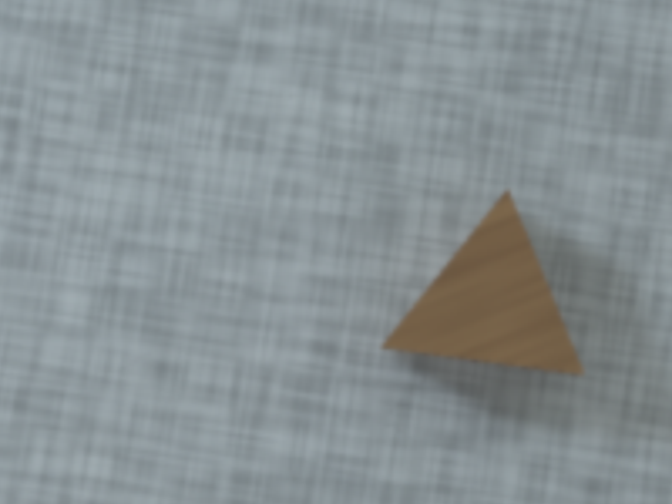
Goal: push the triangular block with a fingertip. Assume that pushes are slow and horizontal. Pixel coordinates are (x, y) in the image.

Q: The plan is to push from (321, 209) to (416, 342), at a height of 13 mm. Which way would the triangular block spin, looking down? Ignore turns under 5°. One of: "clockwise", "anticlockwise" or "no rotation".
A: anticlockwise

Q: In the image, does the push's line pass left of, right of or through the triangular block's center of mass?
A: Left of it

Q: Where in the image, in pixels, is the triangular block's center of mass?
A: (486, 304)
